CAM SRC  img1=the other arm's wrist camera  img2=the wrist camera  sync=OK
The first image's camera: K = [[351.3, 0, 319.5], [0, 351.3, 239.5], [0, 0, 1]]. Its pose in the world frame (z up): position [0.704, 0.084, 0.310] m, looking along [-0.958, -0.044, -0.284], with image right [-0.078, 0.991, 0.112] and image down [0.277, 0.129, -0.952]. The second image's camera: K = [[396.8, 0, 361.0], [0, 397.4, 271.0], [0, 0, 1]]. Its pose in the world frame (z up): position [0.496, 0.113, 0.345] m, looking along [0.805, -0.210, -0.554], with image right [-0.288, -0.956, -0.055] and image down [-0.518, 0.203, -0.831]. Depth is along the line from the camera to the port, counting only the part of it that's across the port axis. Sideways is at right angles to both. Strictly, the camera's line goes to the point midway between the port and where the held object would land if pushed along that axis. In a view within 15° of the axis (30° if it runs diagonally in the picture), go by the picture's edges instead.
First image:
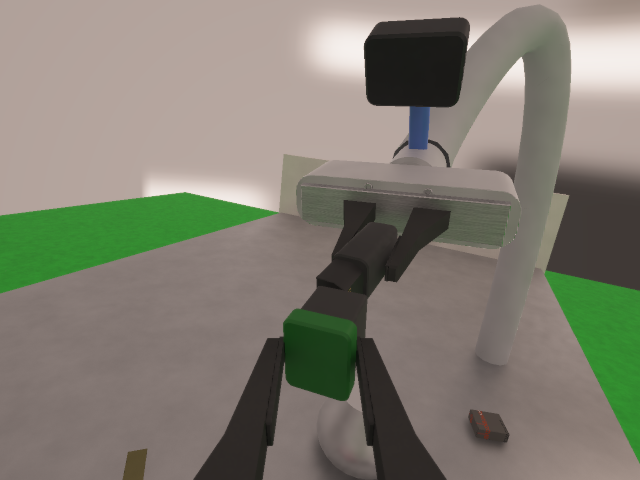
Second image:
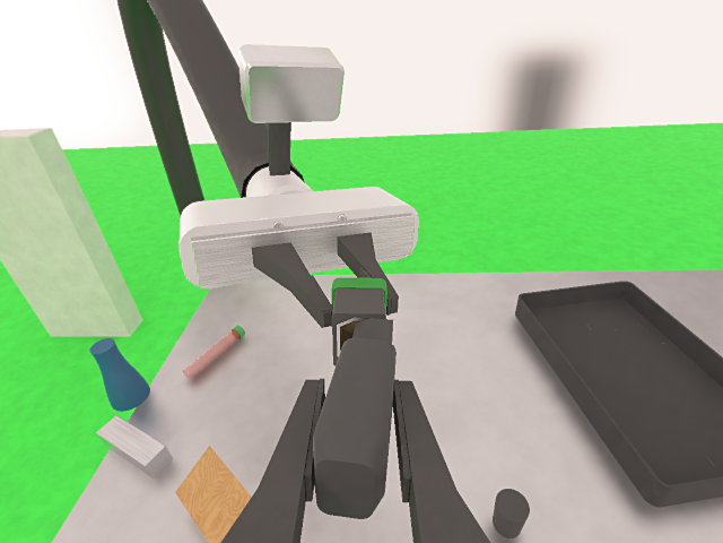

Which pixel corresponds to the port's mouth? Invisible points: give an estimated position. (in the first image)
x=341, y=317
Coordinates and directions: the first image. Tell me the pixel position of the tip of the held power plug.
x=331, y=300
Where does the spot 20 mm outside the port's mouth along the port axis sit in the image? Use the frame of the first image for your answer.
x=357, y=290
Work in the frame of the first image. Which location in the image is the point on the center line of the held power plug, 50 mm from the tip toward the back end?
x=380, y=244
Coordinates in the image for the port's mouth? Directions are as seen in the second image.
x=358, y=341
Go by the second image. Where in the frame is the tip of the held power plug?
x=374, y=339
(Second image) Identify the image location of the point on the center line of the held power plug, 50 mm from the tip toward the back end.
x=350, y=462
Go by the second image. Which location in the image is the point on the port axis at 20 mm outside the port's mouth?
x=357, y=381
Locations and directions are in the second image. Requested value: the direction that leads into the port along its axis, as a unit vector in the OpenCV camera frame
[0.00, -0.44, 0.90]
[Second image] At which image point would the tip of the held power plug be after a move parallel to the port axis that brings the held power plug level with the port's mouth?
x=373, y=333
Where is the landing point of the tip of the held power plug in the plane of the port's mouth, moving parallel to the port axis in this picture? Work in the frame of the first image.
x=327, y=306
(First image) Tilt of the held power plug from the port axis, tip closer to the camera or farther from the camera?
farther
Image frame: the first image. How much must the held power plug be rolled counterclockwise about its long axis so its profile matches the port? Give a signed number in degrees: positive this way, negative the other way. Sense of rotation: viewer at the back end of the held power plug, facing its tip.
0.0
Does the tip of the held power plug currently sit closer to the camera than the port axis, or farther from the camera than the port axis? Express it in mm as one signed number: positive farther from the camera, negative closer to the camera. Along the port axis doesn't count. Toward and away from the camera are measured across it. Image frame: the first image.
-0.9
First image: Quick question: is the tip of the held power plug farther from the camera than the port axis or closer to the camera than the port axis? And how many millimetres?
closer, 0.9 mm
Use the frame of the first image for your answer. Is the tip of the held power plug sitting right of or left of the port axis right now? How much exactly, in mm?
left, 6.2 mm
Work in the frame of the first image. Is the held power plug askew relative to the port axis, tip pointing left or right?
left
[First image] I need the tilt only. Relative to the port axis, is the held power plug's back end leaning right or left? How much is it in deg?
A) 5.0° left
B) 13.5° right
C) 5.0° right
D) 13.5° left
C
